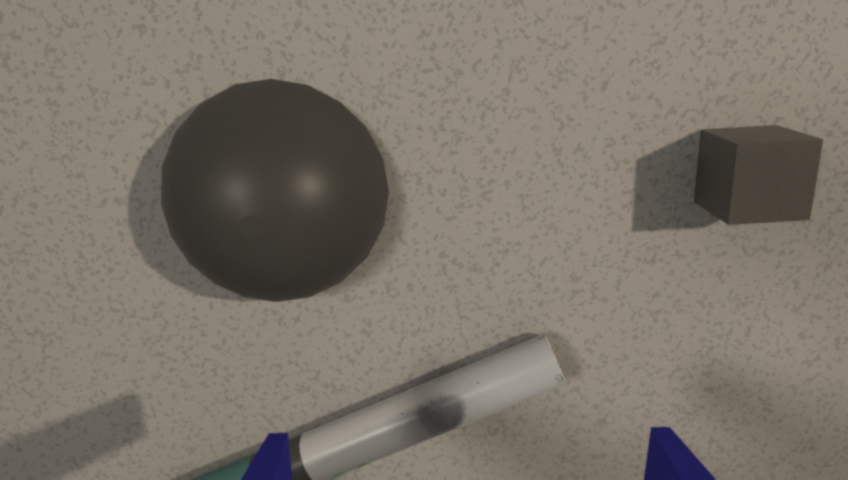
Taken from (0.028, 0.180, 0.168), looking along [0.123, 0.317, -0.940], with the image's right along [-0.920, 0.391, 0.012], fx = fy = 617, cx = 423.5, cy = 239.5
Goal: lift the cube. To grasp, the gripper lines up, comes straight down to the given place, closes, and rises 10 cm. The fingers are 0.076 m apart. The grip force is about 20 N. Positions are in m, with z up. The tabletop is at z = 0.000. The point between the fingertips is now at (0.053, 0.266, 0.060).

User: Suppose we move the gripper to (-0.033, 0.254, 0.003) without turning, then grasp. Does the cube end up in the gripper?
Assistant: Yes
